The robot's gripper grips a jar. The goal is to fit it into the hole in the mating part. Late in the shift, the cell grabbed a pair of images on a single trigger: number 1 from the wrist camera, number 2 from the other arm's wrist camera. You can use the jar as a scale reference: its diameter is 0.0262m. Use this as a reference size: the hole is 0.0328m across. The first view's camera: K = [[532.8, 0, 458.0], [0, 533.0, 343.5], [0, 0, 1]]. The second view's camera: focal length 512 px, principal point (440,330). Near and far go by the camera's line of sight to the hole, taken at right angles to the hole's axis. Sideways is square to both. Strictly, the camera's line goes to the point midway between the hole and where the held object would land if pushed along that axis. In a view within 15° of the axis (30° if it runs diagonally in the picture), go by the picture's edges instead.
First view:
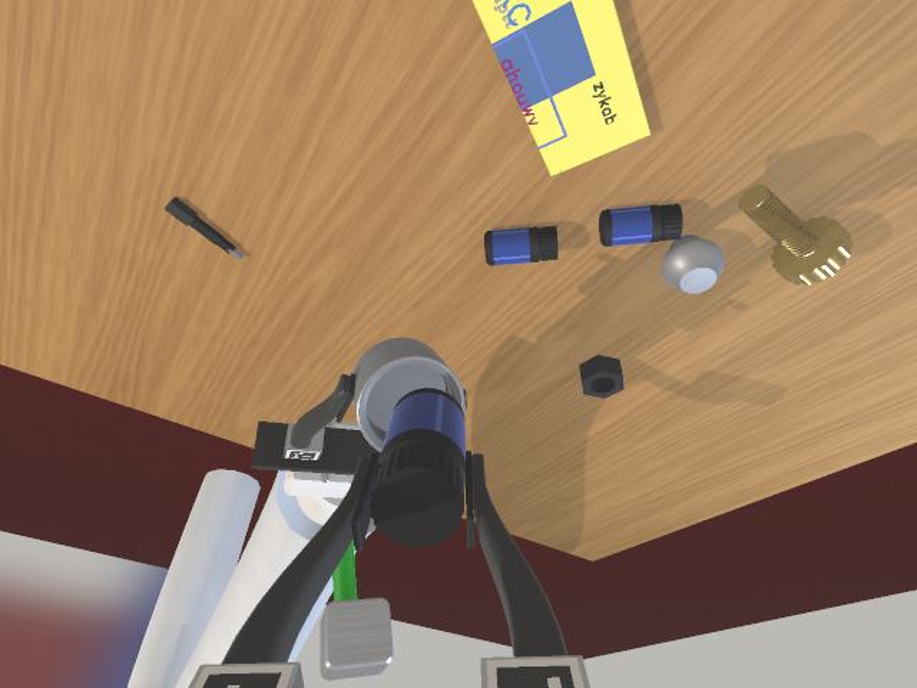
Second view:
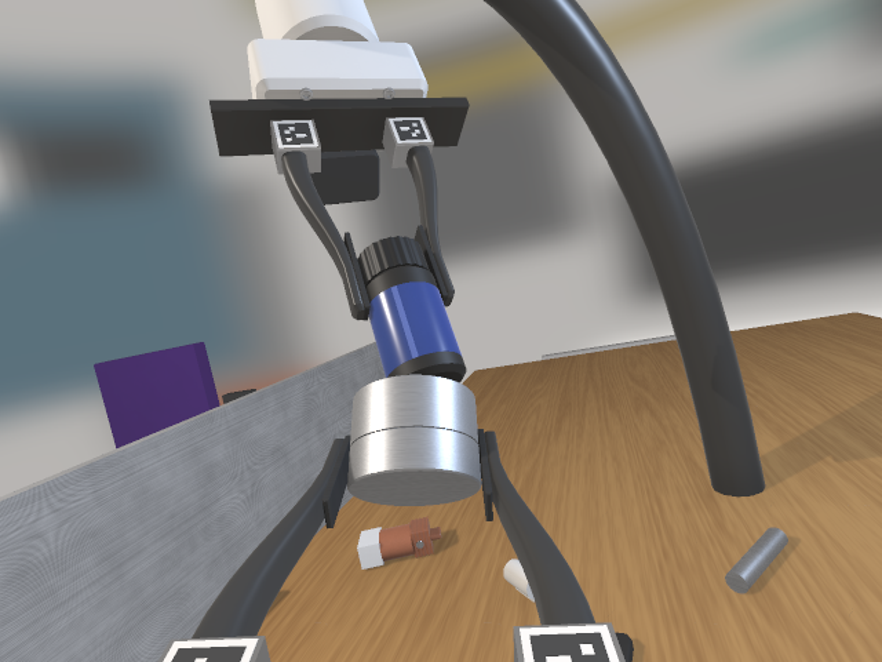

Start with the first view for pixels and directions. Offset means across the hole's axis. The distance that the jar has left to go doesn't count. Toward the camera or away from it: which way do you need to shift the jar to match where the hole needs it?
Toward
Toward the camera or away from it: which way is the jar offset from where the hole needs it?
Away
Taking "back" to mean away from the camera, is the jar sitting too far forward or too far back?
too far back
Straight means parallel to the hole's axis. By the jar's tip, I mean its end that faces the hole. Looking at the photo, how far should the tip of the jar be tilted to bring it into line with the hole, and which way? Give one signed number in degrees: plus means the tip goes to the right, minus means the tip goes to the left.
-16°
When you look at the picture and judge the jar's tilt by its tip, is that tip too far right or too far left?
The tip is too far right.
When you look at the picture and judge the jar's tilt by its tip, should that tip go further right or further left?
The tip should go further left.
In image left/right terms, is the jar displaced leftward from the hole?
No
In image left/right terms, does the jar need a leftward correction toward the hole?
Yes
